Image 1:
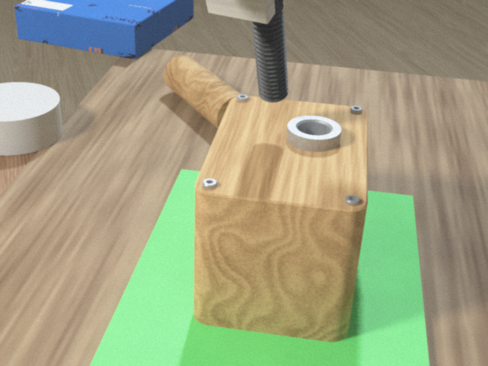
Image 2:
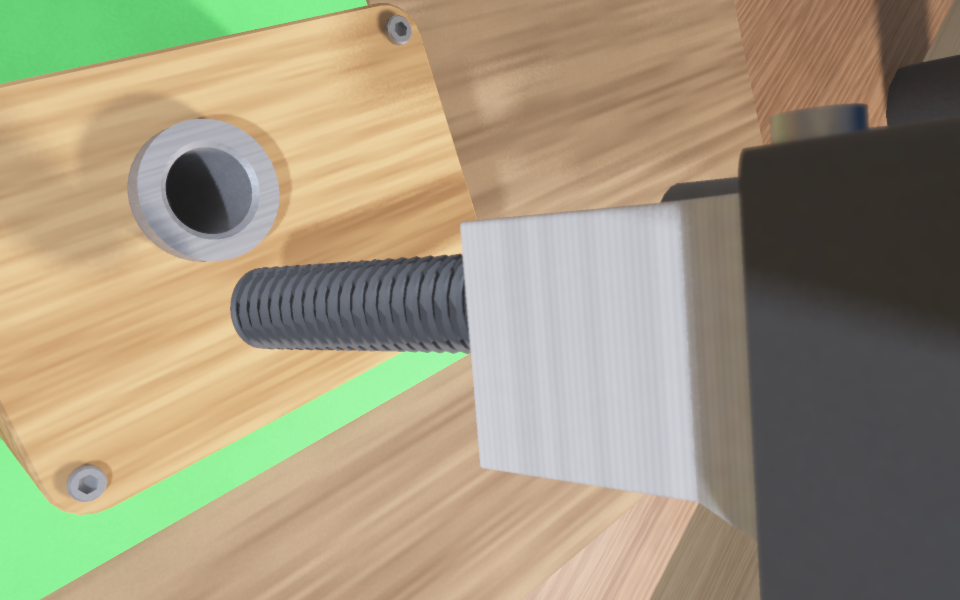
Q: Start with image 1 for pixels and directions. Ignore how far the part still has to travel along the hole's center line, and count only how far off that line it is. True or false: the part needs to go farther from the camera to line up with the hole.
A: False
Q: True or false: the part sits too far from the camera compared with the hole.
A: True
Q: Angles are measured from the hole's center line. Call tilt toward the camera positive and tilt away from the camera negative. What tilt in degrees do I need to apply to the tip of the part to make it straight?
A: +18°
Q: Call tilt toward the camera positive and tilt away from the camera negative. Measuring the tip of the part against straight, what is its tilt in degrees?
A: -18°
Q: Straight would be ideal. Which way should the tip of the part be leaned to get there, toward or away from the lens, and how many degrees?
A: Toward the lens, 18°
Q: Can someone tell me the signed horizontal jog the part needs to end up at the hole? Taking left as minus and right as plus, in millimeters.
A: +17 mm
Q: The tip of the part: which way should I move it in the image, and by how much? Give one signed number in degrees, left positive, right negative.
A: 6°
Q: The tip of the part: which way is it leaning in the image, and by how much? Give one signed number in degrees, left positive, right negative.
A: -6°
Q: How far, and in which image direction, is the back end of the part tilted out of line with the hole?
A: 6° to the left
